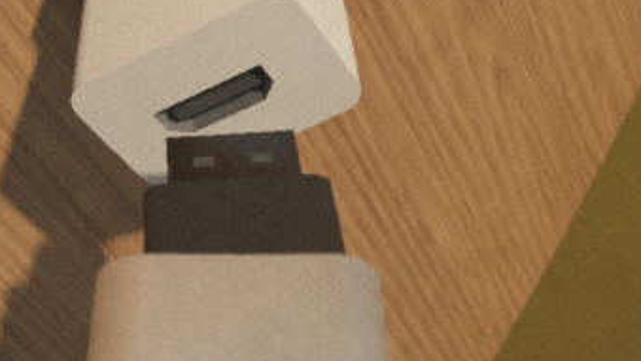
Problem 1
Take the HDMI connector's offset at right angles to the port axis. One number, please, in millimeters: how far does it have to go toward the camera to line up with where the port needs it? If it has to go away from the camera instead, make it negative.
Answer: -0.8 mm

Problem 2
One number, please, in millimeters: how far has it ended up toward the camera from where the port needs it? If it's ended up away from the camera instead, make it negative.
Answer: +0.8 mm

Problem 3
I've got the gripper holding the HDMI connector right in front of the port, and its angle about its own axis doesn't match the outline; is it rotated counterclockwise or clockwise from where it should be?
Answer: It's rotated 31° clockwise from where it should be.

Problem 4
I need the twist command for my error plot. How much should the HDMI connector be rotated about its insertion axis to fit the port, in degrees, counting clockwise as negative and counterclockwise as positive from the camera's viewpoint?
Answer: 31°

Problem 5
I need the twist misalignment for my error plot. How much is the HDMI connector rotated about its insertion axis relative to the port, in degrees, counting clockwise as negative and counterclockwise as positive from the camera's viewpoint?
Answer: -31°

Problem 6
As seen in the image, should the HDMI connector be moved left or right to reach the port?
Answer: Left

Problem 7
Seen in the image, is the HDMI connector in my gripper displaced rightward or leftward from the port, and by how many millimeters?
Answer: Rightward, 1.3 mm

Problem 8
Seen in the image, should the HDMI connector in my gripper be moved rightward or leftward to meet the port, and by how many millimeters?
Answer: Leftward, 1.3 mm

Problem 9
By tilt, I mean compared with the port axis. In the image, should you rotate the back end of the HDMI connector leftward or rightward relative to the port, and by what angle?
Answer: Leftward, 3°

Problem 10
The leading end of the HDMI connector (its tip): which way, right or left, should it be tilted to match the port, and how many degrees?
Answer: Right, 3°
